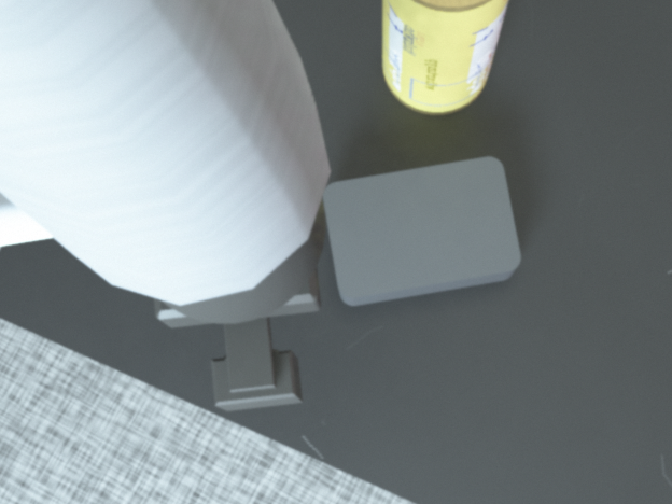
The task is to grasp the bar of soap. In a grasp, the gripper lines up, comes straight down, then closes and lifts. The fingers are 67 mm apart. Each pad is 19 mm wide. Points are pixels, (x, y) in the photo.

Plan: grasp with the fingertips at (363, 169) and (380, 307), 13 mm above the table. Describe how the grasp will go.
It's held firmly, and lifts cleanly.
